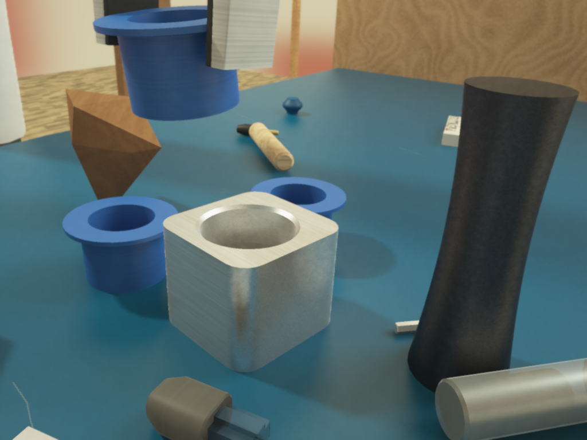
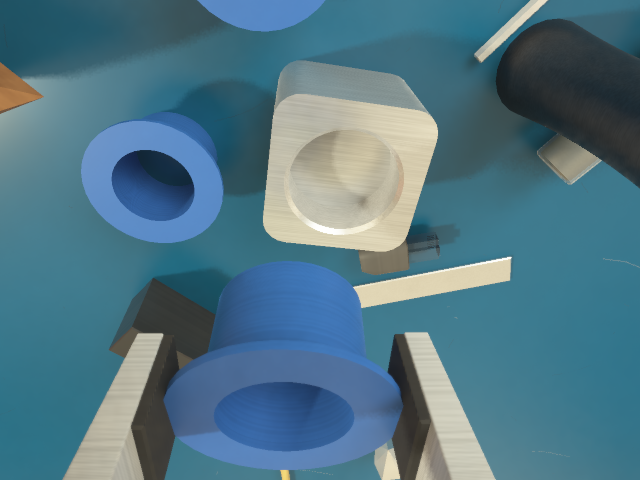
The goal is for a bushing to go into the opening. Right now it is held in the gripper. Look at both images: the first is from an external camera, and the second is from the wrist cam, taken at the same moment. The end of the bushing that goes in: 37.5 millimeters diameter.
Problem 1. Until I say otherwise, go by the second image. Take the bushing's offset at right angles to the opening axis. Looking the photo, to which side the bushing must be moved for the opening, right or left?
Right

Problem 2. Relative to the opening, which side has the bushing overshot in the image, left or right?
Left

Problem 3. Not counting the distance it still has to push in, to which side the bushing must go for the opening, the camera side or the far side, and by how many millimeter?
To the camera side, 12.1 mm.

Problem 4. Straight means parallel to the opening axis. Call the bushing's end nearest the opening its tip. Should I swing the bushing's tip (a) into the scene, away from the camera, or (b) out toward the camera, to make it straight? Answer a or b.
a

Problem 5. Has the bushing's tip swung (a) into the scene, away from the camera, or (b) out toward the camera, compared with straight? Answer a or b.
b

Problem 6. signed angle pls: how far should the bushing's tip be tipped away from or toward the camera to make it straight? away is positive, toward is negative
+6°

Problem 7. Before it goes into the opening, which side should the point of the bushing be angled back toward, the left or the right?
It should be angled back toward the left.
